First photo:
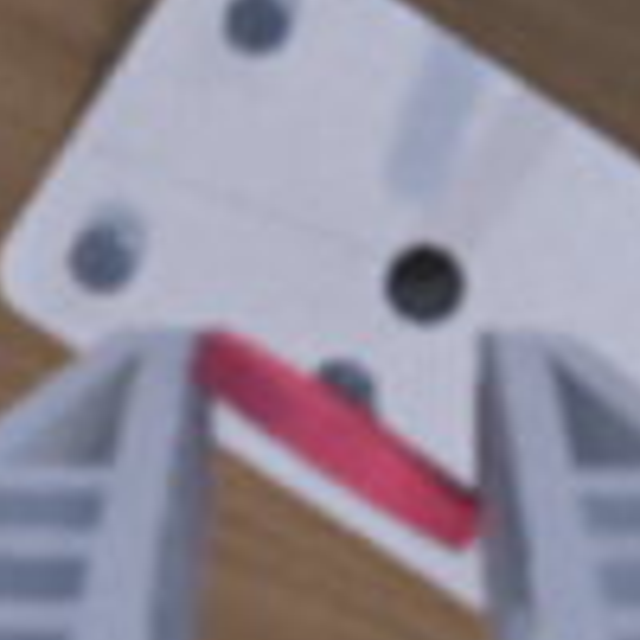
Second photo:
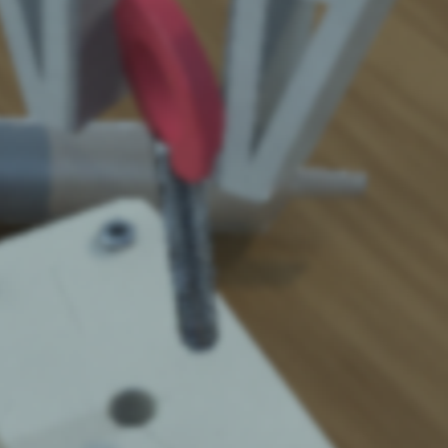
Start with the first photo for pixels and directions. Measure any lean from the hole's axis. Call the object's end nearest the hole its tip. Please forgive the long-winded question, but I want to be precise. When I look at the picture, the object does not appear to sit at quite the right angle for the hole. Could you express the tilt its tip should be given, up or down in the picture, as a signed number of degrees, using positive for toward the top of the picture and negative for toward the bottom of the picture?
+6.3°
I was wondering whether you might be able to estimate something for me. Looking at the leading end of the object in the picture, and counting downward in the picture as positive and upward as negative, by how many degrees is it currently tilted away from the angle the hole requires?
+6.3°
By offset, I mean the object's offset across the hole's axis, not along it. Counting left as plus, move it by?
-5 mm
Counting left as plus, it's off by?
5 mm
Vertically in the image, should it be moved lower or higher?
Higher
